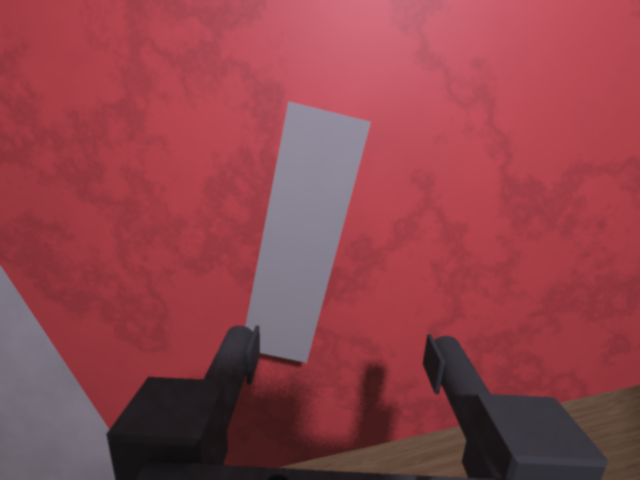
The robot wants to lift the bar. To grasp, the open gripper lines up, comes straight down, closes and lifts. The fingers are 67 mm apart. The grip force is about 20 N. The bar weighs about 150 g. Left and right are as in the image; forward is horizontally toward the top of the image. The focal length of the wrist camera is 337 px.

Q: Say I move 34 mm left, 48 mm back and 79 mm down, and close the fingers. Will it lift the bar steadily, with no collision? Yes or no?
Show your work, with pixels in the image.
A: Open fingertips: (235, 331) and (335, 336)
Their height above the table: 7 mm
Way in: clear.
The fingers overlap it by 21 mm from their tips.
Width at the pads: 42 mm
Once gripped, the pads press on it about 5° from head-on.
Weight: about 150 g
Center of mass: (300, 240), 70 mm horizontally from the middle of where it's gripped
The pads can hold that.
Answer: Yes
